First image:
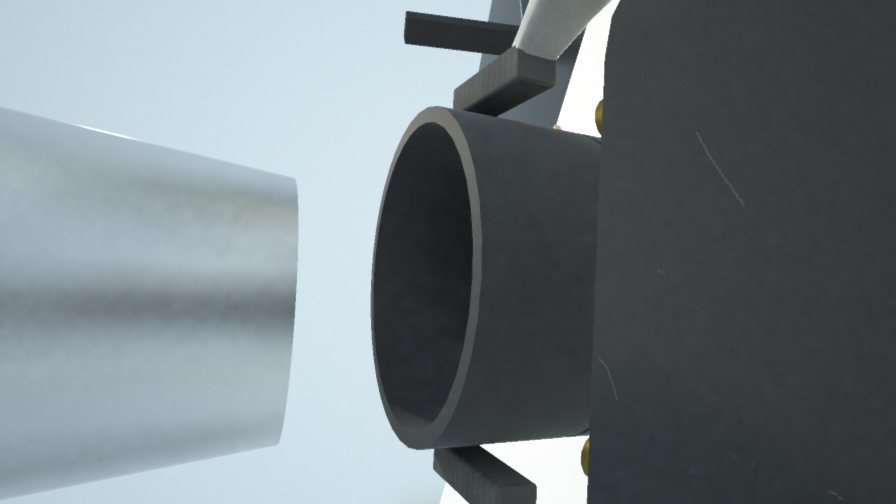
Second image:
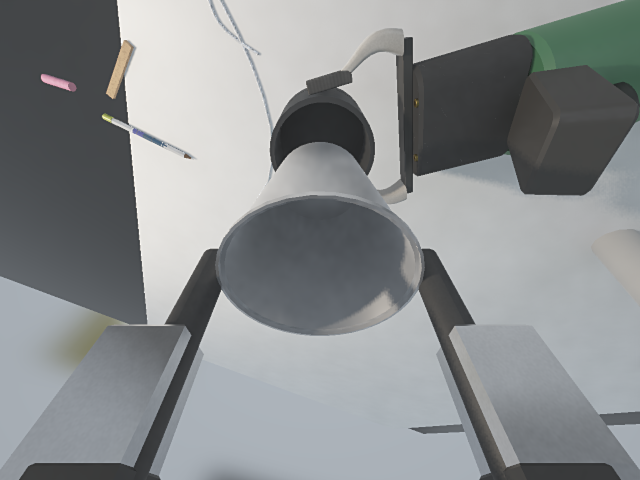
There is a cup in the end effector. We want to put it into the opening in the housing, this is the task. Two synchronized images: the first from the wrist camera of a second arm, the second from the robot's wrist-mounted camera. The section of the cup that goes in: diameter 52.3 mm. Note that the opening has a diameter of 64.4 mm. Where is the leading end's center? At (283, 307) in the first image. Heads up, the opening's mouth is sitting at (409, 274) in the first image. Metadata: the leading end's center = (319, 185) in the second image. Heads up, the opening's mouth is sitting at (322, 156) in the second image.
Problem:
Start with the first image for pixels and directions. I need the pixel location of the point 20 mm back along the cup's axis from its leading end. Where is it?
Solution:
(171, 304)
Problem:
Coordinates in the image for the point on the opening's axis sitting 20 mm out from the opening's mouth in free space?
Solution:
(314, 268)
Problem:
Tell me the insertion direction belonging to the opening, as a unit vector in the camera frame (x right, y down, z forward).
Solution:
[0.93, 0.07, 0.37]
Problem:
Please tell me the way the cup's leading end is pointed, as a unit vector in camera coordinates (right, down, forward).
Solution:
[0.93, 0.07, 0.37]
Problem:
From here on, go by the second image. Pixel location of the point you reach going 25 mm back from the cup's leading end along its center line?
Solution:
(319, 207)
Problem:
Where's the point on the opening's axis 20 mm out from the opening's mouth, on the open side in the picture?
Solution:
(322, 168)
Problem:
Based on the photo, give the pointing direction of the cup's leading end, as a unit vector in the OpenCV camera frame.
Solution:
[0.00, -0.64, 0.77]
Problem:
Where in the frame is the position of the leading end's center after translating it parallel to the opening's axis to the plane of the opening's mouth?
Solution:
(319, 168)
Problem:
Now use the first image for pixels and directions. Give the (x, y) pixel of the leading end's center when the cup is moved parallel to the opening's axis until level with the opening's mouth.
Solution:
(402, 310)
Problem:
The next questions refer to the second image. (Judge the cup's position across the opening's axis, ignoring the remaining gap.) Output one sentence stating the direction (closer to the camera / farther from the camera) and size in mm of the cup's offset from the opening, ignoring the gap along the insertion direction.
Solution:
The cup is 8.7 mm farther from the camera.
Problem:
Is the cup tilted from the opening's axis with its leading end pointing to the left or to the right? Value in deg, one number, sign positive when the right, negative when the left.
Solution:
0
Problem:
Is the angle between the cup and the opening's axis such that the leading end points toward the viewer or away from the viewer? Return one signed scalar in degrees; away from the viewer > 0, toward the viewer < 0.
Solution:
0
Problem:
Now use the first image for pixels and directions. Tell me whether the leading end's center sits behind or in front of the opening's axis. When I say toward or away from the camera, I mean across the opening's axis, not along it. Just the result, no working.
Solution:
Behind
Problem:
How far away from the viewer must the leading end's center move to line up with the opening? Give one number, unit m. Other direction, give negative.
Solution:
-0.0040
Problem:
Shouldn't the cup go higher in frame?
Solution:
Yes
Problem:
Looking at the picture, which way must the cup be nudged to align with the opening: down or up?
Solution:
Up
